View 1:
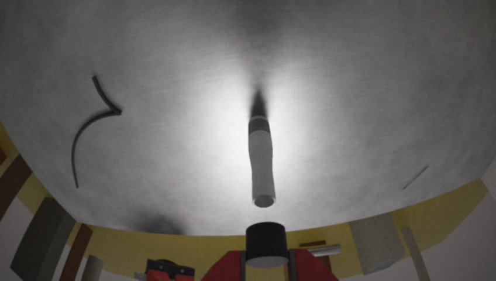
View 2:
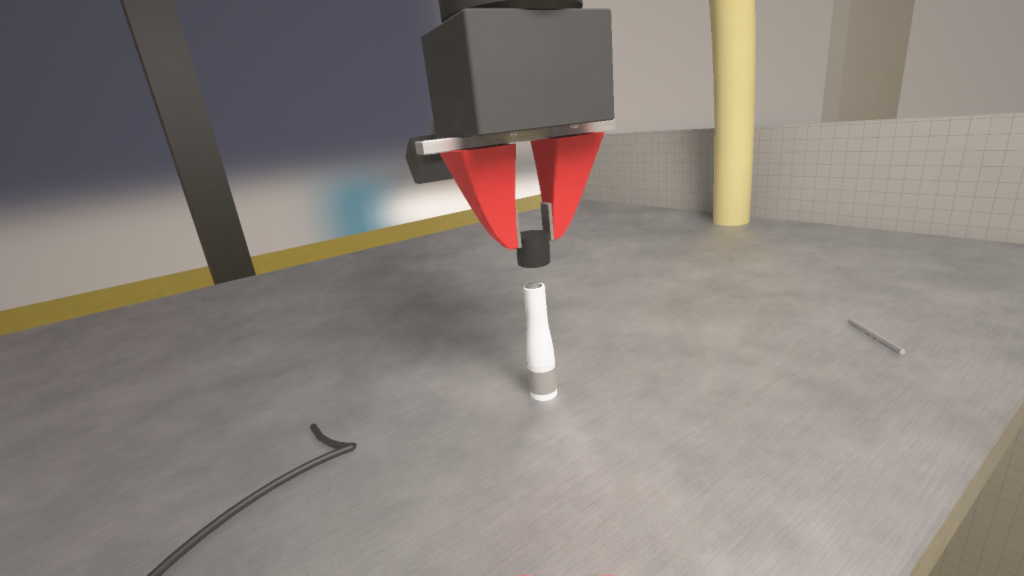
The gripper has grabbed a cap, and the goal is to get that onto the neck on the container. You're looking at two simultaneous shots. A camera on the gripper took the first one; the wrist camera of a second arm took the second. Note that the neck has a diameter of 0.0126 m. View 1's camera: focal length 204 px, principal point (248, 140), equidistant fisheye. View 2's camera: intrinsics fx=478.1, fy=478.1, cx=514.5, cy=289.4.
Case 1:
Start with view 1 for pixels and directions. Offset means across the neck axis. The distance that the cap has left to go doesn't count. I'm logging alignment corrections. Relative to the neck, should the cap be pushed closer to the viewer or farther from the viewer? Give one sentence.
It should be pushed closer to the viewer.

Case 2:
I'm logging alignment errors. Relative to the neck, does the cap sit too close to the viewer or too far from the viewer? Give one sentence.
It sits too far from the viewer.

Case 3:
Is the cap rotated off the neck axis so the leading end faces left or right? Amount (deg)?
0°

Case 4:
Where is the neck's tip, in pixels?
(264, 202)

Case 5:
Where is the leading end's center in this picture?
(265, 230)

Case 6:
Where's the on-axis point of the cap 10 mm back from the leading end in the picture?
(266, 249)

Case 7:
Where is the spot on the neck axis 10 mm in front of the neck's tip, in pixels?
(265, 218)

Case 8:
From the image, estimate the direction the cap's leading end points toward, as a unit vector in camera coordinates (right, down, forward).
[0.00, -0.63, 0.77]

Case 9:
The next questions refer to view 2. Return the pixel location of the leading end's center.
(534, 262)

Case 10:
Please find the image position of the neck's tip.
(533, 286)

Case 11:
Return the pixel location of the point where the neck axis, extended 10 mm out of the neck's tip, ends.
(532, 269)

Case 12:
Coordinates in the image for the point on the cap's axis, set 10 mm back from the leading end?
(532, 245)

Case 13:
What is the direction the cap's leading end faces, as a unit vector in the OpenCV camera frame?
[0.08, 0.93, 0.37]

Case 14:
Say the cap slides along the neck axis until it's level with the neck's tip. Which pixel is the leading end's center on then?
(536, 287)

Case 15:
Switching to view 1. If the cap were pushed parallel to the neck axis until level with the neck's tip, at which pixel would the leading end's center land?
(264, 205)
